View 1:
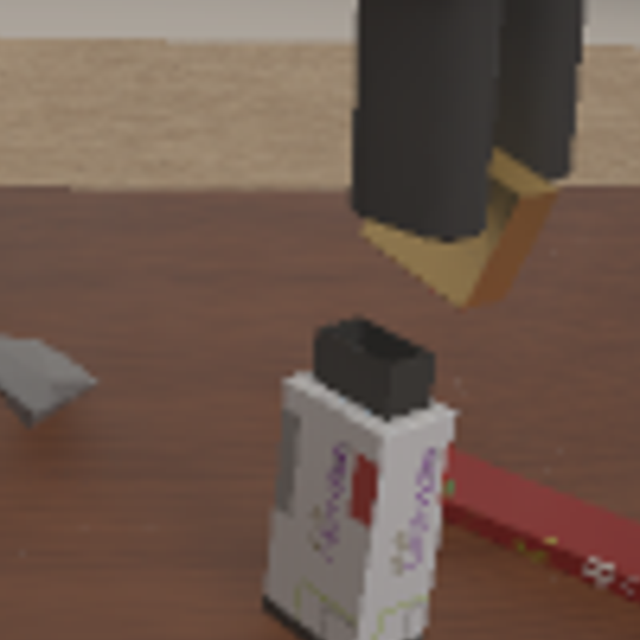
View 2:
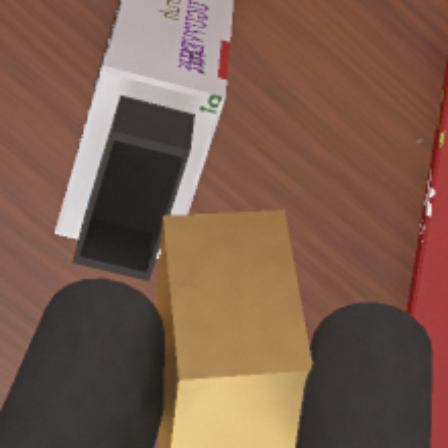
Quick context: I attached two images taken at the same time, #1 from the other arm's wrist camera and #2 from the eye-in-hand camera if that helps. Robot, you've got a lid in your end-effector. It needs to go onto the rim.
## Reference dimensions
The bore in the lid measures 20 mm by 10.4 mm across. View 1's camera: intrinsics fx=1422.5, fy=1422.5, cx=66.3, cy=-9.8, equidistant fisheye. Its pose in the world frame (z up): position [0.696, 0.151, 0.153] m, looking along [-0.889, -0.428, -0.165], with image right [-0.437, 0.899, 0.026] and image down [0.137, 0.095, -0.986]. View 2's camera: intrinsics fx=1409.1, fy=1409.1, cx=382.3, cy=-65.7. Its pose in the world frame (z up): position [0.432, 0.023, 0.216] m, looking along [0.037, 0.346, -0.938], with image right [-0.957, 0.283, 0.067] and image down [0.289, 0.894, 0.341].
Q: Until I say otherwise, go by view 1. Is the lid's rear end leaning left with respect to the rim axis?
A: No

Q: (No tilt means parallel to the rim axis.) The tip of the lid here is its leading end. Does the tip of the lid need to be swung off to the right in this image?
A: Yes.

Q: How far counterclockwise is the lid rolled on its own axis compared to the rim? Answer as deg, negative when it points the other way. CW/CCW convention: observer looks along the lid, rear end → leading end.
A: 12

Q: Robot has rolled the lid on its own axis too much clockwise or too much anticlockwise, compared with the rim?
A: anticlockwise

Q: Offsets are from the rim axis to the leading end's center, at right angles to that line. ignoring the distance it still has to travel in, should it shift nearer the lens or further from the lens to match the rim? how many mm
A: nearer the lens, 8.1 mm

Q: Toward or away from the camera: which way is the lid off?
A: Away from the camera

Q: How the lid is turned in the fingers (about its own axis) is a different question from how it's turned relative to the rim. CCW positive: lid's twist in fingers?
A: -6°

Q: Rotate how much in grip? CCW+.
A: +6°

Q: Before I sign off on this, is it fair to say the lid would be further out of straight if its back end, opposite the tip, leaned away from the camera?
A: No
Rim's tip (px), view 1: (375, 340)
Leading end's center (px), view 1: (430, 268)
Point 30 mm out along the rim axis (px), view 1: (391, 169)
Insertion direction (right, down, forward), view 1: [-0.03, 0.99, 0.16]
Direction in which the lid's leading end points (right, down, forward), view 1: [-0.35, 0.89, 0.27]
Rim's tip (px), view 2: (130, 207)
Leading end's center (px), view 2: (215, 276)
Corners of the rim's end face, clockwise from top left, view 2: (111, 130), (190, 150), (149, 281), (72, 263)
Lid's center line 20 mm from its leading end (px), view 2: (234, 424)
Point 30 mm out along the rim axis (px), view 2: (102, 356)
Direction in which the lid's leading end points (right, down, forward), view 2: [-0.19, -0.62, 0.76]
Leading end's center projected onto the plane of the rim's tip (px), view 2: (219, 228)
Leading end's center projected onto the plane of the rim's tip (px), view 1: (424, 326)
